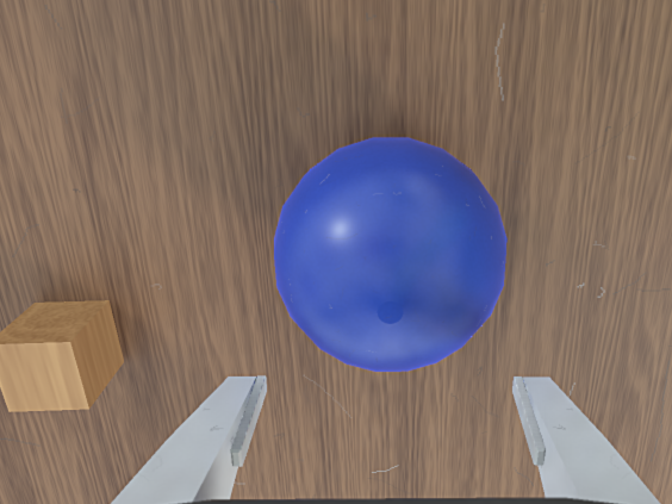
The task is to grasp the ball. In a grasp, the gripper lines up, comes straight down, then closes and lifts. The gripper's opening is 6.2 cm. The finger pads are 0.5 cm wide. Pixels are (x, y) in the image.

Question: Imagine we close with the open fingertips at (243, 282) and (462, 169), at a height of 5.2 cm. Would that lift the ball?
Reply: No.
